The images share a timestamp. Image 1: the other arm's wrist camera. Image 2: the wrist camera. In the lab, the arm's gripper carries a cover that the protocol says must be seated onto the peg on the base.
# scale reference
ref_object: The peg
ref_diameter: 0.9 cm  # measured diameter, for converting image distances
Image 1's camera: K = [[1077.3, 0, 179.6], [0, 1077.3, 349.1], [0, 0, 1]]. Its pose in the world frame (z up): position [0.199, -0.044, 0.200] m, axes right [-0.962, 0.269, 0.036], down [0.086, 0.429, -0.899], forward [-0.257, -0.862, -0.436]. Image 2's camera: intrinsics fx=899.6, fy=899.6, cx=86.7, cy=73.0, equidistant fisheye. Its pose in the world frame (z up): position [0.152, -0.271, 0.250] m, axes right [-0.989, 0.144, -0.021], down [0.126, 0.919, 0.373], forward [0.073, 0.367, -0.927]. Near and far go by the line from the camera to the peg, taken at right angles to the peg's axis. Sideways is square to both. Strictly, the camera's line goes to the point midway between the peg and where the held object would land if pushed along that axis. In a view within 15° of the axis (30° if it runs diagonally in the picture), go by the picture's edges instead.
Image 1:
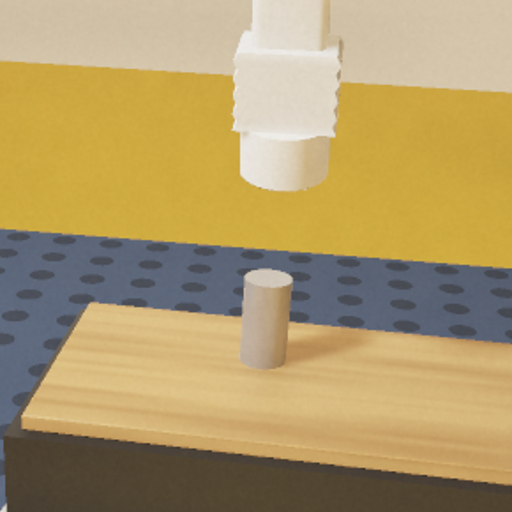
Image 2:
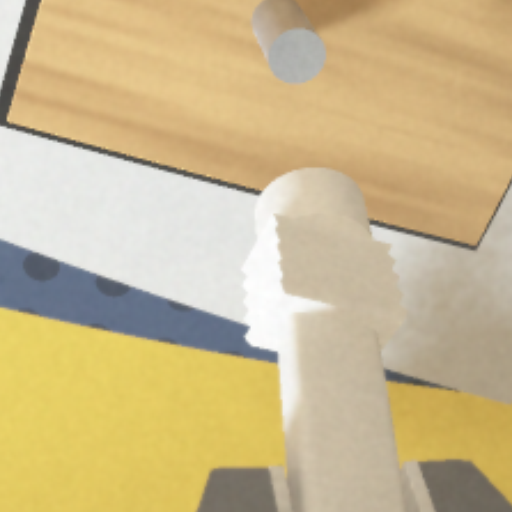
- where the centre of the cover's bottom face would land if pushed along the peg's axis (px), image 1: (272, 304)
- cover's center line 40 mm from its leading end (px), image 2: (343, 464)
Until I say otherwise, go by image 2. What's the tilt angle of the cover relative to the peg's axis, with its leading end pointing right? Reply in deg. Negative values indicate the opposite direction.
8
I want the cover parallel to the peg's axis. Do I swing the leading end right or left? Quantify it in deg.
left, 8°
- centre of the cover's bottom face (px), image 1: (283, 171)
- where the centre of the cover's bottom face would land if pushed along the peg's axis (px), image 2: (279, 130)
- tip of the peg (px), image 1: (268, 278)
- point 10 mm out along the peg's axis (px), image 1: (272, 227)
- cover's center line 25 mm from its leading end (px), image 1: (290, 25)
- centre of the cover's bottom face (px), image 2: (309, 209)
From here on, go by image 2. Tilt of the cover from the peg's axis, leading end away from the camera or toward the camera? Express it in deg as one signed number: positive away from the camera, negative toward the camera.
-7
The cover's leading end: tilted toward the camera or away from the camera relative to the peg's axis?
toward
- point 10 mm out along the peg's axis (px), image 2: (310, 81)
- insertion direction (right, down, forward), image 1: [-0.04, 0.90, 0.44]
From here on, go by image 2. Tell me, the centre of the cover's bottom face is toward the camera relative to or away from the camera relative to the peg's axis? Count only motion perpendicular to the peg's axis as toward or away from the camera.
away
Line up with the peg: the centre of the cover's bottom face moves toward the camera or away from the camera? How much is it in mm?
toward, 10 mm
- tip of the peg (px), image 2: (297, 56)
